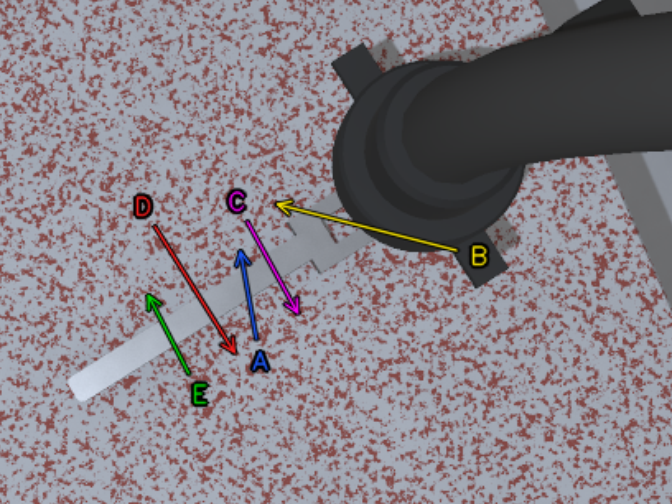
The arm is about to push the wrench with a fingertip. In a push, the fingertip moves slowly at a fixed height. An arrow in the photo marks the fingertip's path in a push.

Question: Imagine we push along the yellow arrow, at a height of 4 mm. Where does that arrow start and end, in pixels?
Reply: From [456, 250] to [277, 204]

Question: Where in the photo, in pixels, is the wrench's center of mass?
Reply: [229, 294]

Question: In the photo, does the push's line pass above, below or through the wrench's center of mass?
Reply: Above it

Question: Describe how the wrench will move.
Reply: It slides, and turns counterclockwise by about 20° (seen from above).
